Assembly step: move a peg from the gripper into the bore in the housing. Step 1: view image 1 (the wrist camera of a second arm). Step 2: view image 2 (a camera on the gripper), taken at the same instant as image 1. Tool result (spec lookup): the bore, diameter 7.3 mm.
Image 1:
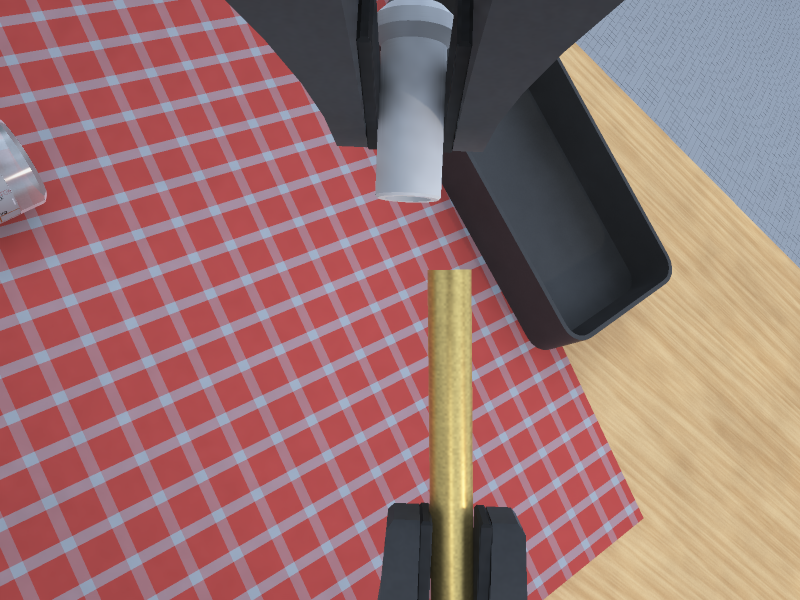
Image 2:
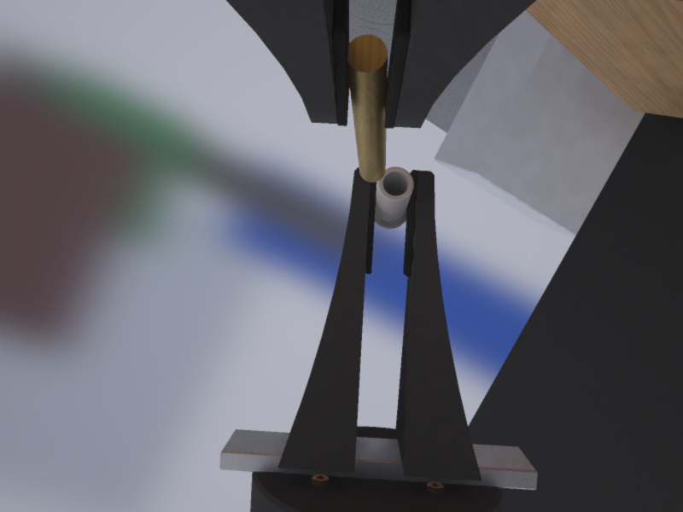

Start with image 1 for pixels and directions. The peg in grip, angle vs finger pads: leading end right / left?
Left

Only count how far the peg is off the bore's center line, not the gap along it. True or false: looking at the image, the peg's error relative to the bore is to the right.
True

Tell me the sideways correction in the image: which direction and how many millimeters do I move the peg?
Left, 7.0 mm

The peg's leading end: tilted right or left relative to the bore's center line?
Left

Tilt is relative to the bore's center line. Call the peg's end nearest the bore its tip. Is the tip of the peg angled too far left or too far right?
Too far left
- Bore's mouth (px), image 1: (407, 199)
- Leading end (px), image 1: (449, 269)
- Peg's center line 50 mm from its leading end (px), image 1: (451, 579)
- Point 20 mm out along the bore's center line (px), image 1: (402, 325)
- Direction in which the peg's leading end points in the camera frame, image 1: [-0.01, -1.00, -0.05]
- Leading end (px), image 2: (372, 169)
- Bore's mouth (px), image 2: (395, 183)
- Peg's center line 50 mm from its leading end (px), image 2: (367, 74)
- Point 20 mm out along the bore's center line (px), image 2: (401, 158)
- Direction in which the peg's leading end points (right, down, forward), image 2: [0.06, 0.19, 0.98]
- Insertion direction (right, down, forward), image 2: [0.01, 0.18, 0.98]
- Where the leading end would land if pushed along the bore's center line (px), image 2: (371, 182)
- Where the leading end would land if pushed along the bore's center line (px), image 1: (452, 200)
